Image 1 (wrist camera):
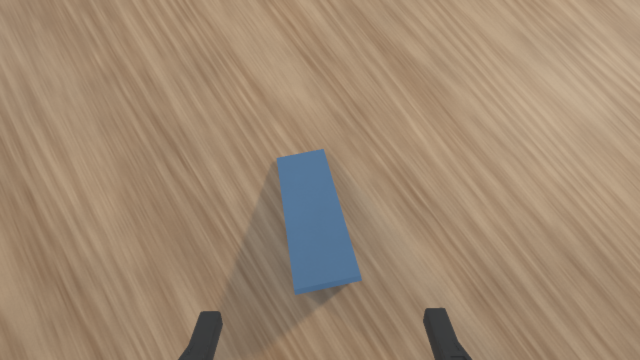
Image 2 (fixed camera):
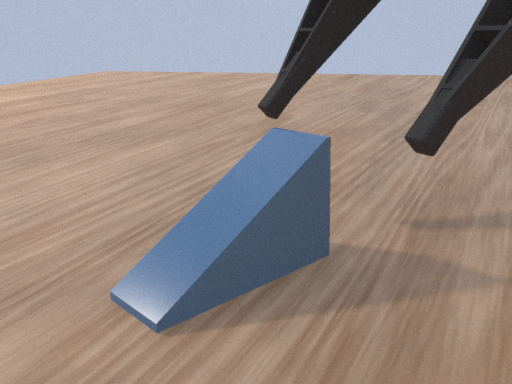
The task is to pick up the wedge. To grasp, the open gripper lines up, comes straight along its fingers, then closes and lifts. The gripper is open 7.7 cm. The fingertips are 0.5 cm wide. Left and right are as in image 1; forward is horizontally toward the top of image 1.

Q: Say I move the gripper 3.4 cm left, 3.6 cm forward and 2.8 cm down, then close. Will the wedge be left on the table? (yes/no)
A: yes

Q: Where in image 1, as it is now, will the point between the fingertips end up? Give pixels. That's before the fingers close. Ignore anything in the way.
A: (252, 232)

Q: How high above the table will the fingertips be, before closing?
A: 1.7 cm

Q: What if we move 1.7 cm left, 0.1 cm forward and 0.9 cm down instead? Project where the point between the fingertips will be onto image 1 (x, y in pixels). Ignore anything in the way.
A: (280, 311)

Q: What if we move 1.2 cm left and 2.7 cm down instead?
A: (296, 310)
